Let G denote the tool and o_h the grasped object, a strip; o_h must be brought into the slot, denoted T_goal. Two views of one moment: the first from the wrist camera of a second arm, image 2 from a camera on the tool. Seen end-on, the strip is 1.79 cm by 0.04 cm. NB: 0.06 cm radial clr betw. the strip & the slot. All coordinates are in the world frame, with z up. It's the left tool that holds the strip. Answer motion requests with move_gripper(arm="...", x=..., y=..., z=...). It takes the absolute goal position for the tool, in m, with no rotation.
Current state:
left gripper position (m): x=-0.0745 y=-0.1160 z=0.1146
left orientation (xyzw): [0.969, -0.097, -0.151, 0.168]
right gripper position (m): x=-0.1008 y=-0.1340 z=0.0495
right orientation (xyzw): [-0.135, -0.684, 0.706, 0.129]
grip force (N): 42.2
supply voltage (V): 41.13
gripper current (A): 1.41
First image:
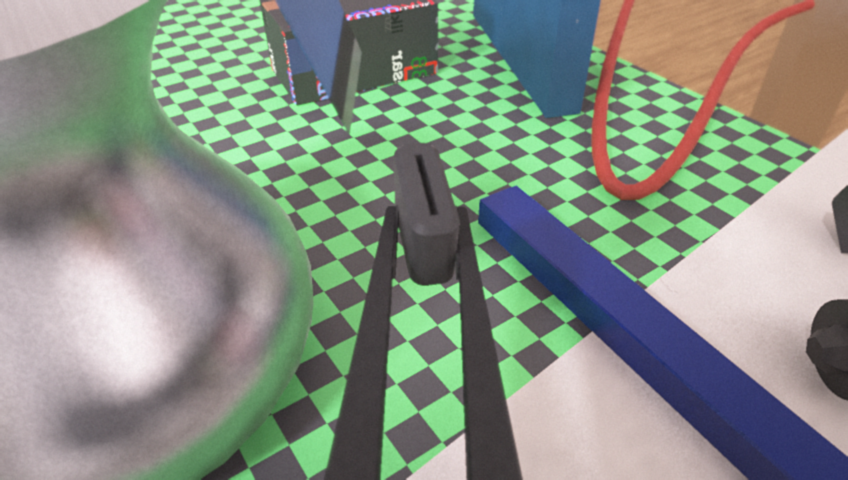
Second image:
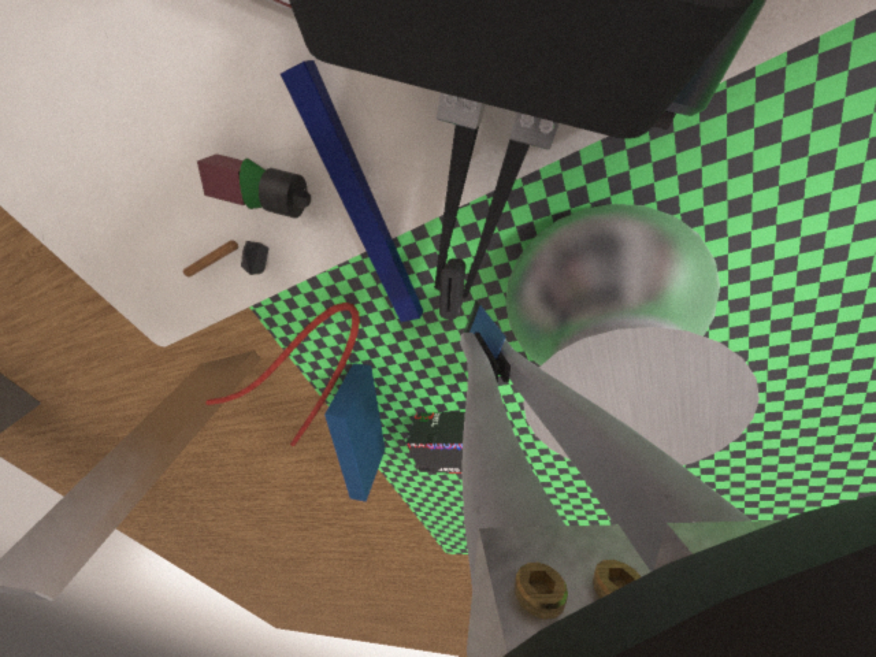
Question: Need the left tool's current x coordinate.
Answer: -0.0745 m
